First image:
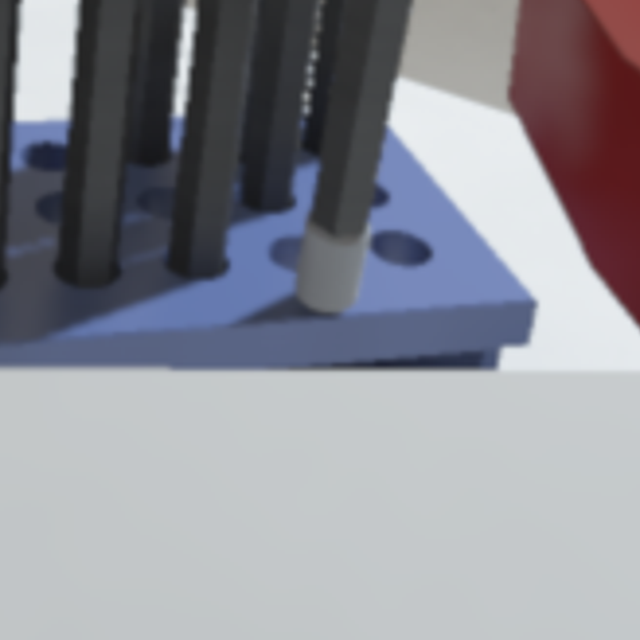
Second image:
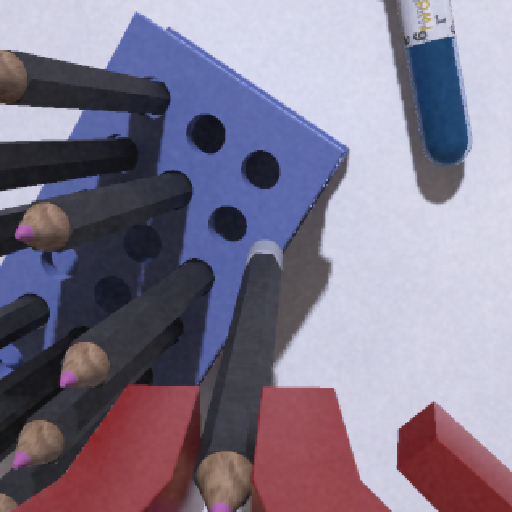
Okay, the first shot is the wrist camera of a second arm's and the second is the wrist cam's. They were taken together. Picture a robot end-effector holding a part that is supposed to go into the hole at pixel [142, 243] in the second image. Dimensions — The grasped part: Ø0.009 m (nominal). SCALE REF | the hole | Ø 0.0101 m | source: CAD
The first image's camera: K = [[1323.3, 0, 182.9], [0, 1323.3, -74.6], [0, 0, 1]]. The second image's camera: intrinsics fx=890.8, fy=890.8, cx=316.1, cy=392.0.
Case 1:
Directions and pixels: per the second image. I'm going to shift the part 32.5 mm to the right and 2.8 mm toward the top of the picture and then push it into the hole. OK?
No. That move goes the wrong way. Swing the part's back end 5° to the left and 5° toward the top of the picture, pivoting on its leading end. Shift the part 32.5 mm to the left and 2.8 mm toward the top of the picture. Then slide it straight in.
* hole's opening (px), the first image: (168, 202)
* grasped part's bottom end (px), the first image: (325, 295)
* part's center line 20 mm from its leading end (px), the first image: (346, 180)
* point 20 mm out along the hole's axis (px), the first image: (181, 88)
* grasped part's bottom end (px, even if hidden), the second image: (265, 256)
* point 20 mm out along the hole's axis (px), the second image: (121, 253)
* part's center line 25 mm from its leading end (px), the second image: (261, 280)
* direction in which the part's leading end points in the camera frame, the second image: [-0.01, -0.37, 0.93]
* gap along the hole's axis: 1.6 mm
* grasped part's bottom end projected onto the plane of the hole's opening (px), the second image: (266, 255)
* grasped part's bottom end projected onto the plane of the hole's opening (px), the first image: (323, 304)
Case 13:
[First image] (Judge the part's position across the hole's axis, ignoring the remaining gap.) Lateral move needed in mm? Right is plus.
-24.8 mm
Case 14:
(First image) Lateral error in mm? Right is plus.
24.8 mm
